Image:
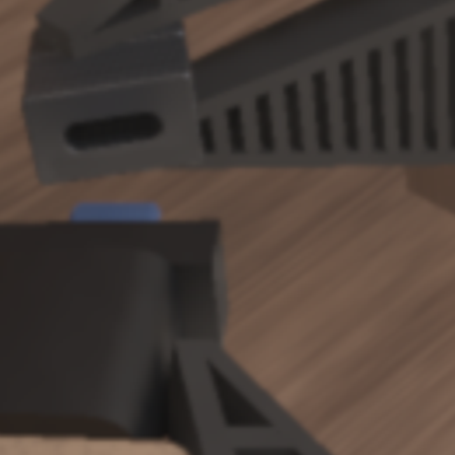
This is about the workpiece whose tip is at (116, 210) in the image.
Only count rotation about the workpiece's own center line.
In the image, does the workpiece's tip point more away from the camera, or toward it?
away

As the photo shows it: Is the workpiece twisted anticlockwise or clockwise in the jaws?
anticlockwise
